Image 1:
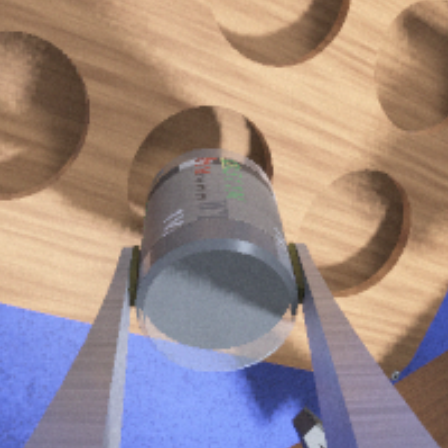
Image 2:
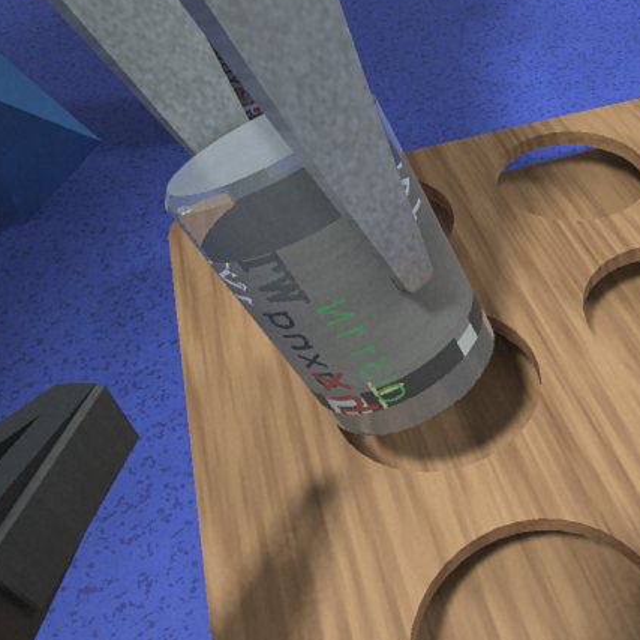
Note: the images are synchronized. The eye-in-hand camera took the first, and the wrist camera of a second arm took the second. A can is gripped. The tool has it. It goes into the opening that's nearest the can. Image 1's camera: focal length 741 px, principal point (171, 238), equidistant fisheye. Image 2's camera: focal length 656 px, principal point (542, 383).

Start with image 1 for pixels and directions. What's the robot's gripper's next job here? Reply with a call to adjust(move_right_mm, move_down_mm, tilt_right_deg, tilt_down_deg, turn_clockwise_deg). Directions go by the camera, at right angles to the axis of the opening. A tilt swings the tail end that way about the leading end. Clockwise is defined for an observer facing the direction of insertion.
adjust(0.3, -5.2, 20, -7, 0)
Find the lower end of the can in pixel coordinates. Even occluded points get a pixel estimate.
(210, 205)
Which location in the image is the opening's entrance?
(202, 182)
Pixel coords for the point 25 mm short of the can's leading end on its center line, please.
(213, 246)
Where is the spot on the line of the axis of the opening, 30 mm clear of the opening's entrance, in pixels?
(240, 214)
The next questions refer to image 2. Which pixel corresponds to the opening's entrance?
(437, 382)
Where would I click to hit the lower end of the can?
(414, 373)
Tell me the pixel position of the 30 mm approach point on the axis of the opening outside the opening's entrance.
(418, 291)
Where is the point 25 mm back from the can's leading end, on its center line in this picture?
(360, 287)
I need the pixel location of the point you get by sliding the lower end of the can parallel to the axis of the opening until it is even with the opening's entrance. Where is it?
(419, 394)
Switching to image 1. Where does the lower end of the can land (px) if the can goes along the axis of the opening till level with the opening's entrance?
(201, 197)
